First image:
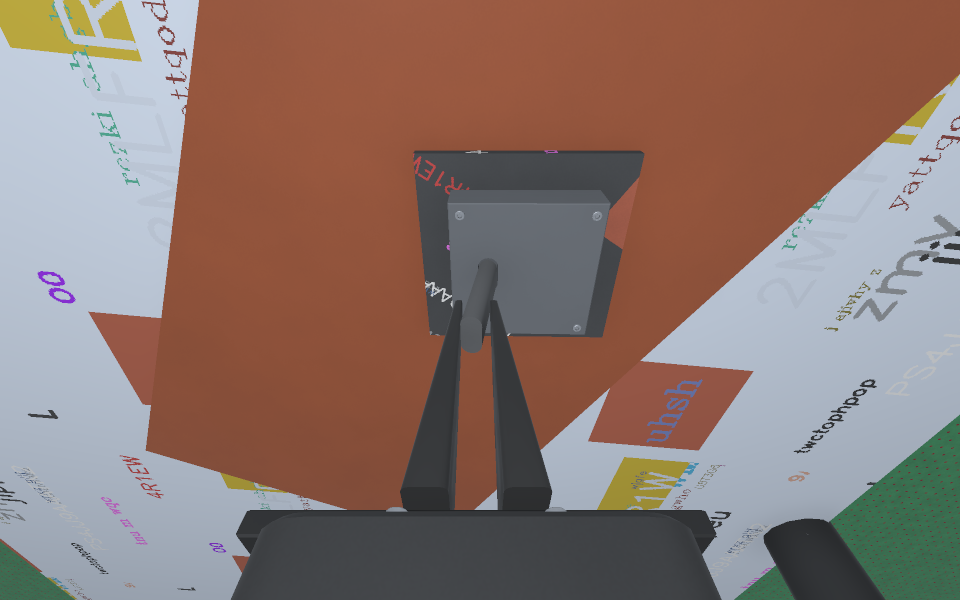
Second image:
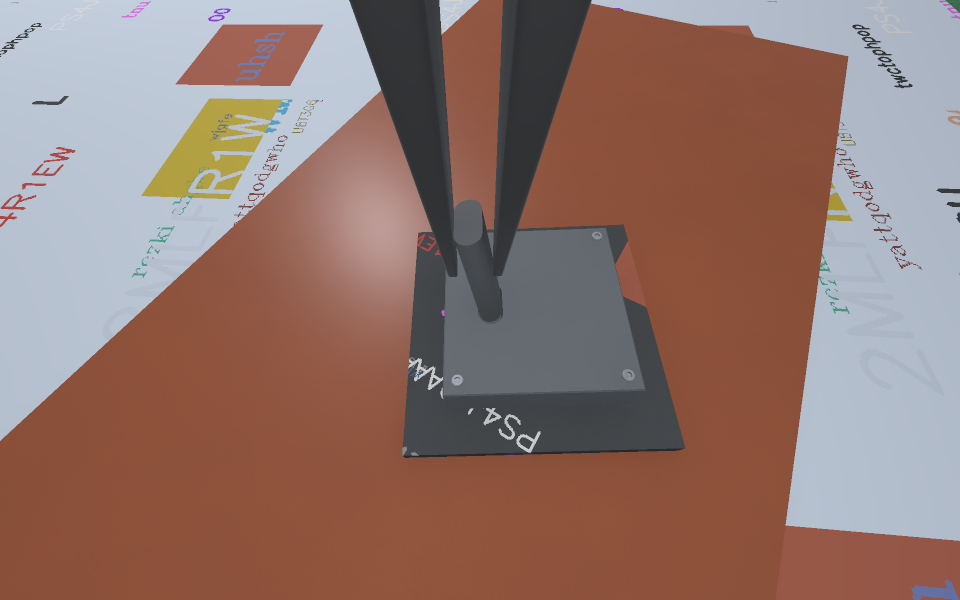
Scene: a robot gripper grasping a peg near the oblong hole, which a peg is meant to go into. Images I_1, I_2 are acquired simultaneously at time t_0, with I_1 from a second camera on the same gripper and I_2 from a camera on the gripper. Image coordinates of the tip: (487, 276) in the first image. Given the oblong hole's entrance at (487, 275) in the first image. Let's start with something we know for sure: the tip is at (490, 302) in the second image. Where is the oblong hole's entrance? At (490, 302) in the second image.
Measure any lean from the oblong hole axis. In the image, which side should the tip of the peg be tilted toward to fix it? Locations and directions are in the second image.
Left

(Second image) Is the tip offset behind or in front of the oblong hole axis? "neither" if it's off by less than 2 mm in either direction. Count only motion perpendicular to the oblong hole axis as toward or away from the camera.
neither

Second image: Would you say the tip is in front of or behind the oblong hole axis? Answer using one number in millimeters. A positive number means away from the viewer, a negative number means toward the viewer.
-0.1
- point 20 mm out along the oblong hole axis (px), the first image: (487, 297)
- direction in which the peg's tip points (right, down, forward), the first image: [0.16, -0.53, 0.83]
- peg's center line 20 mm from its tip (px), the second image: (482, 274)
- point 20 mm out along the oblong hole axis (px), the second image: (490, 276)
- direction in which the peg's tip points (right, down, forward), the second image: [0.17, 0.51, 0.84]
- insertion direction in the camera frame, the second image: [0.03, 0.50, 0.87]
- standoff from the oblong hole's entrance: 0.8 mm
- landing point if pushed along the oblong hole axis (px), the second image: (490, 303)
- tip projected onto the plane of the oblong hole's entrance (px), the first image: (487, 275)

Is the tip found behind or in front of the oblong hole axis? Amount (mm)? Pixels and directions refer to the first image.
0.1 mm behind
